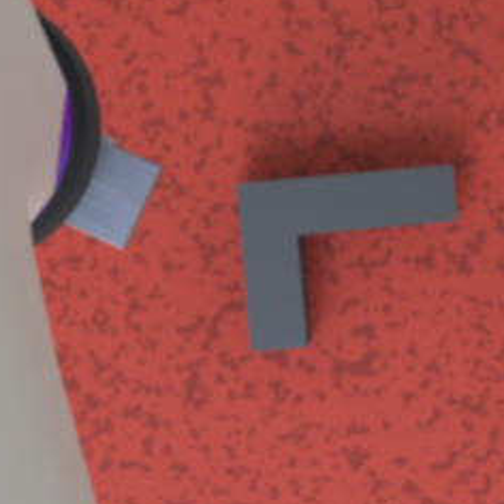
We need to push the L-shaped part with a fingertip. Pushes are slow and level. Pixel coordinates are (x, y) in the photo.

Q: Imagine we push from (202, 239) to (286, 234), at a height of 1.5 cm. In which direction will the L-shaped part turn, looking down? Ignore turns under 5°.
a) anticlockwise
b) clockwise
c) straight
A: c
